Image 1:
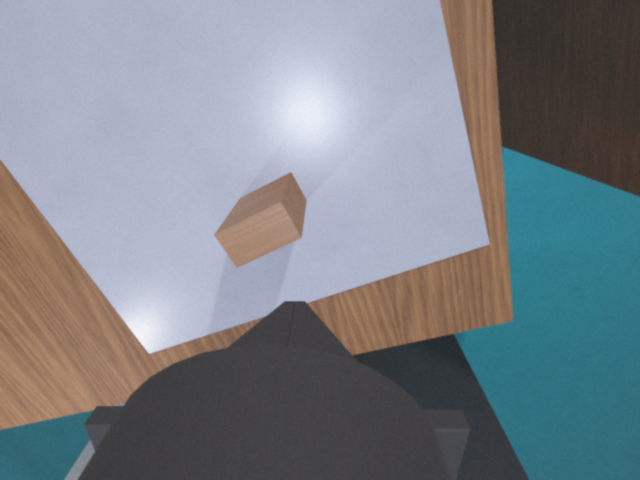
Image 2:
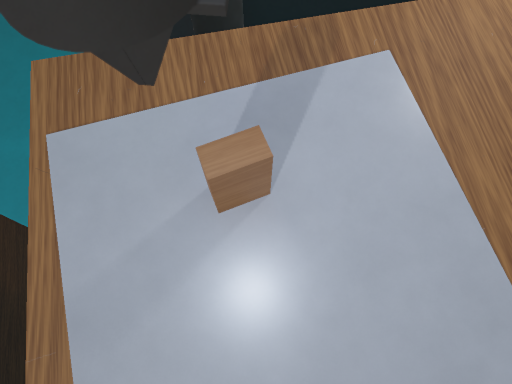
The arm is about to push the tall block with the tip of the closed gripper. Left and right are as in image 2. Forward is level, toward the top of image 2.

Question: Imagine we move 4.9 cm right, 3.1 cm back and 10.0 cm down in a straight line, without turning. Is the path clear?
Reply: Yes.
